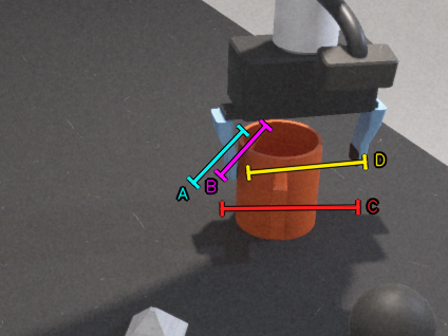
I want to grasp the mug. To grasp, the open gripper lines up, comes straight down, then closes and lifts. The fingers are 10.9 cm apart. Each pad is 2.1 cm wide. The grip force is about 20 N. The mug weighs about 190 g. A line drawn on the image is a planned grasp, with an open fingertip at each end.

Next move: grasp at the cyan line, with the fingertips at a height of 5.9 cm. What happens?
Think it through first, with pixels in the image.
Open fingertips: (193, 182) and (243, 130)
Way in: clear.
Between the pads: nothing. They close 0.6 cm to the side of it.
Answer: The fingers miss it, and close on air.
